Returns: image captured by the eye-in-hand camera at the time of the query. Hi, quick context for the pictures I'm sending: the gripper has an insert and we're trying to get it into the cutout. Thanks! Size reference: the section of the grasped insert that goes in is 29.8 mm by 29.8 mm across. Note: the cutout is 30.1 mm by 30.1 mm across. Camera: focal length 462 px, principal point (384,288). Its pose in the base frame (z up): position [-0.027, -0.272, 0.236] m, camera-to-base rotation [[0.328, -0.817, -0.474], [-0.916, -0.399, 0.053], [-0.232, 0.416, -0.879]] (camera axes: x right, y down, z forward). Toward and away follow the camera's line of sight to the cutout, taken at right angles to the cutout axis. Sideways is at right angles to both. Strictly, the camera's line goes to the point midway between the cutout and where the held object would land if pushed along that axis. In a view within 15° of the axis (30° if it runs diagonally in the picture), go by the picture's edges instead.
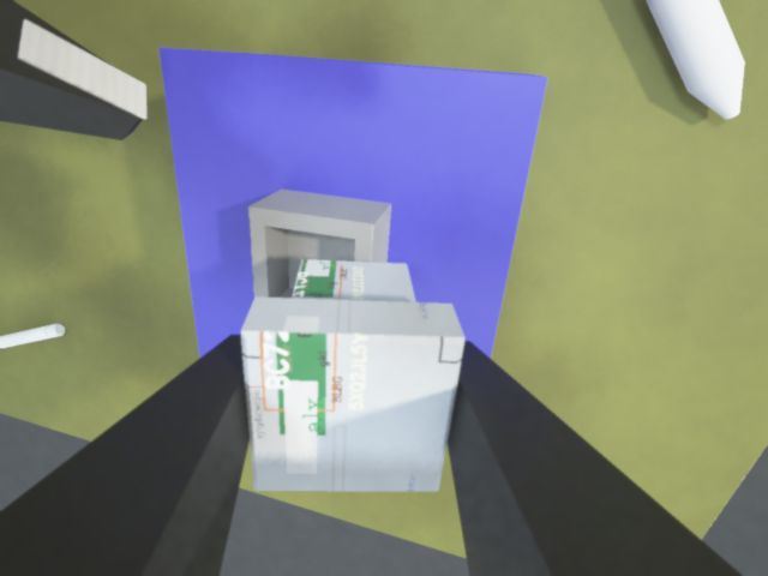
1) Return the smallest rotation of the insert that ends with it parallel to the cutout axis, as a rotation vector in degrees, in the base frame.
[-16, -4, 0]

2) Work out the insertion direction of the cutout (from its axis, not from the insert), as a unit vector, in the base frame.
[0.00, 0.00, -1.00]

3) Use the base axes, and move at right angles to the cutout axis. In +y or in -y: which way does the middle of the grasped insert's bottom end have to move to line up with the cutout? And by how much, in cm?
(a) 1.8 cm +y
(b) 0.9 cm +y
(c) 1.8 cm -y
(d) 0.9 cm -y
a

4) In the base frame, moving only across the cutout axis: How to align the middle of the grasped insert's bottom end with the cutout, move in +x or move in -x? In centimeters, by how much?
0.3 cm -x

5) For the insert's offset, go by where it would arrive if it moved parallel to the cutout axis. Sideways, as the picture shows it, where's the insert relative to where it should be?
Too far right

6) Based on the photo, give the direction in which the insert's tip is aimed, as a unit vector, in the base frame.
[-0.07, 0.27, -0.96]

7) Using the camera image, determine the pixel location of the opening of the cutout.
(309,275)

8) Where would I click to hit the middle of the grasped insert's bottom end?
(352,307)

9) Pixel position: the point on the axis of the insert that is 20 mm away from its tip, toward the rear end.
(352,344)

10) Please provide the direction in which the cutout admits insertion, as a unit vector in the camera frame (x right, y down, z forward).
[0.23, -0.42, 0.88]

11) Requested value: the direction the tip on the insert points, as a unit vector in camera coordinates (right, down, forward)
[-0.05, -0.45, 0.89]

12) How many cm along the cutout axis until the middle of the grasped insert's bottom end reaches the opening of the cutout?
1.1 cm

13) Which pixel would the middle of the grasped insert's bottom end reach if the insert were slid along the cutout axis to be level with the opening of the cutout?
(363,291)
